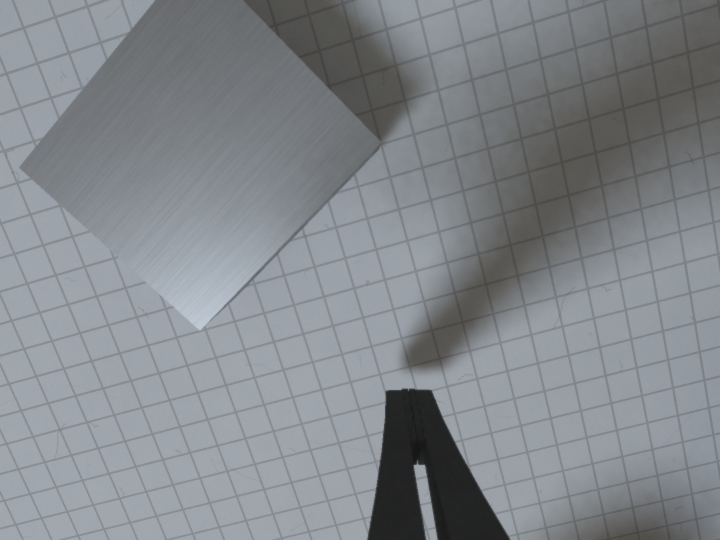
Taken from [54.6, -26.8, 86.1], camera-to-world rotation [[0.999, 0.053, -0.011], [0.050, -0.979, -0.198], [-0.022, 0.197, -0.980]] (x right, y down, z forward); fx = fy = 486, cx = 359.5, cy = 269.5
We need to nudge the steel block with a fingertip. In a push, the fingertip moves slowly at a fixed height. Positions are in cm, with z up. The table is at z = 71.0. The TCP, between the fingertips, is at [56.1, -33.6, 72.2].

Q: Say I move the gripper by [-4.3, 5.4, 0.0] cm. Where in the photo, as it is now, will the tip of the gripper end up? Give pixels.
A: [269, 213]

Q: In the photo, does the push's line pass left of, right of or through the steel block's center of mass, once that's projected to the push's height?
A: Through it

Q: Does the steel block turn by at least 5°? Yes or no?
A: No
